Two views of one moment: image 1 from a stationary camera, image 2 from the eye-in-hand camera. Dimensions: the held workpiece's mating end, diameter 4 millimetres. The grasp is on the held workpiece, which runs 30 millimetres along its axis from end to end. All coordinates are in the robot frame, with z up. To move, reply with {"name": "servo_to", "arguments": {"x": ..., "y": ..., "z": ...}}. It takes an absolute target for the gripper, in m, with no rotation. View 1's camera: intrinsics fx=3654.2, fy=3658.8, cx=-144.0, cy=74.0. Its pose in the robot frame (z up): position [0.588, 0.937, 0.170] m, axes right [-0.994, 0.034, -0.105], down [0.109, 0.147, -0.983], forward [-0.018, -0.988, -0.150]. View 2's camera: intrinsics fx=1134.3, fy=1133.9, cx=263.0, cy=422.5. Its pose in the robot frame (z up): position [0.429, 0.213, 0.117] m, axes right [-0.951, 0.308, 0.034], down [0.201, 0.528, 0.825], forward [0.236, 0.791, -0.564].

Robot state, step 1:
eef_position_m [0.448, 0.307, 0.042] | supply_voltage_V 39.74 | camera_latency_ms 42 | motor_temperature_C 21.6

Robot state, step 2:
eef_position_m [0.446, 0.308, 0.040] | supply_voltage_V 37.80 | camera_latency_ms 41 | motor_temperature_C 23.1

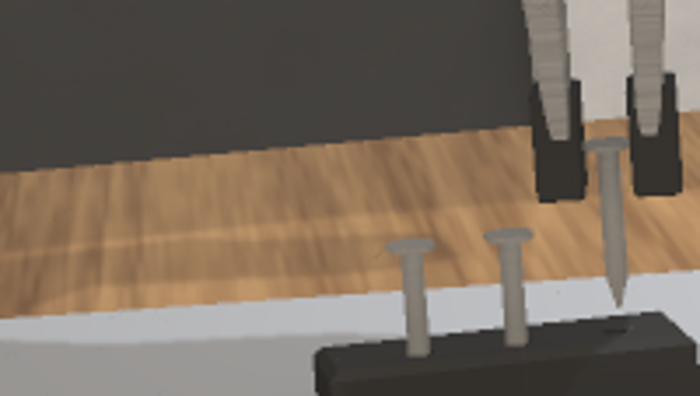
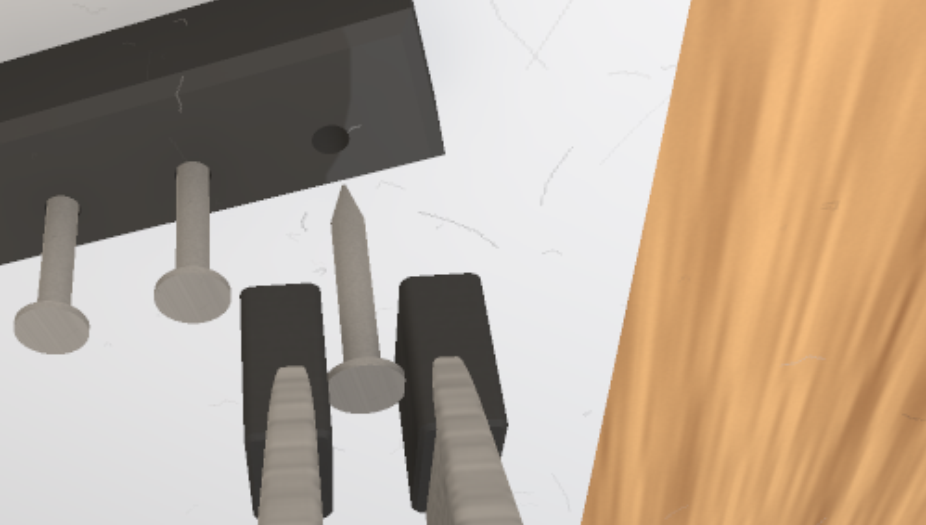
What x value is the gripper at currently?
0.446 m

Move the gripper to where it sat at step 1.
{"name": "servo_to", "arguments": {"x": 0.448, "y": 0.307, "z": 0.042}}

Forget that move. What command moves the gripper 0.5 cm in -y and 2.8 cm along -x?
{"name": "servo_to", "arguments": {"x": 0.418, "y": 0.303, "z": 0.040}}
